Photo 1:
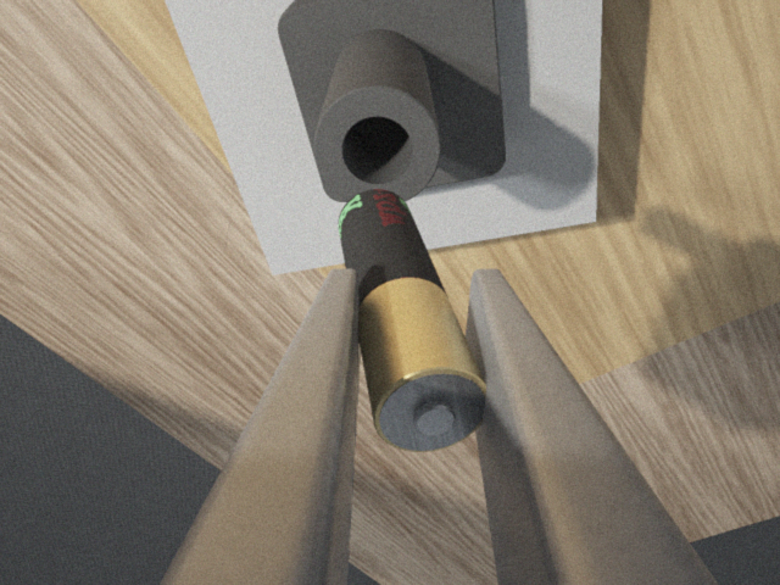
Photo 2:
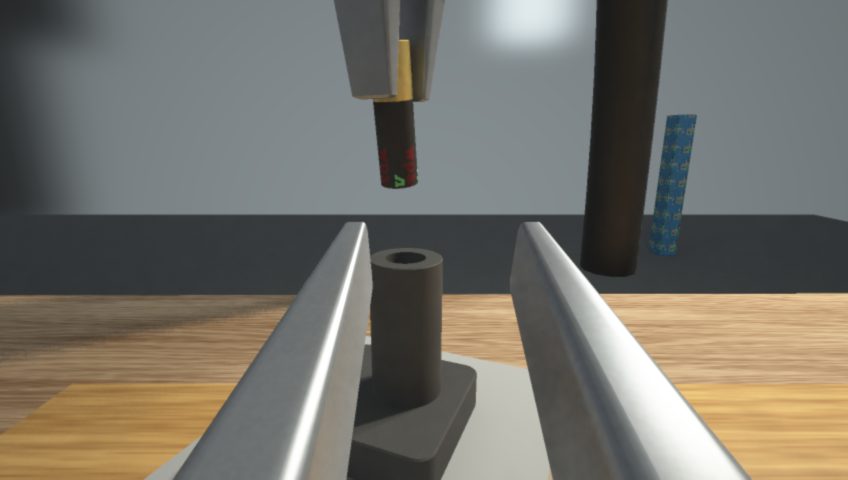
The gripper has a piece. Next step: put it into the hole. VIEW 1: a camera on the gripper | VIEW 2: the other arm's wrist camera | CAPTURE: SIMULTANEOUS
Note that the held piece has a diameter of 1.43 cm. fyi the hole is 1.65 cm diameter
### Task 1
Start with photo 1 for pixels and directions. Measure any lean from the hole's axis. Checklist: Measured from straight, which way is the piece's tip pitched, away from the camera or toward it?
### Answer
The tip is pitched 3° away from the camera.
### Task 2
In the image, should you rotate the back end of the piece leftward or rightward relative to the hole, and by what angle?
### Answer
Leftward, 9°
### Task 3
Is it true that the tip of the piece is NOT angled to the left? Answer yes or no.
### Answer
no
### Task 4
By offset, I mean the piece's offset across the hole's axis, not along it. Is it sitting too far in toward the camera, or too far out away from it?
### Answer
Too far out away from it
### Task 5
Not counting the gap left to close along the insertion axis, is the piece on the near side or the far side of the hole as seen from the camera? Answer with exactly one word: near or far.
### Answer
far
